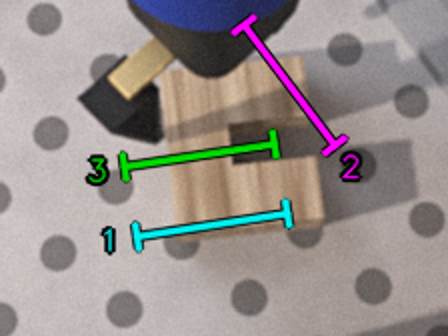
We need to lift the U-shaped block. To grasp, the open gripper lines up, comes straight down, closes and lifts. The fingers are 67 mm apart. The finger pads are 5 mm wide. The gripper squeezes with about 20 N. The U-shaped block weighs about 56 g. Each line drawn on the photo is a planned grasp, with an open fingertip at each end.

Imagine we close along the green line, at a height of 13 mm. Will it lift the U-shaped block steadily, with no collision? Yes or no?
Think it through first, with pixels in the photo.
Open fingertips: (124, 166) and (274, 144)
Way in: clear.
The fingers overlap it by 11 mm from their tips.
Width at the pads: 26 mm
Once gripped, the pads press on it head-on.
Weight: about 56 g
Center of mass: (235, 150), 15 mm horizontally from the middle of where it's gripped
The pads can hold that.
Answer: Yes
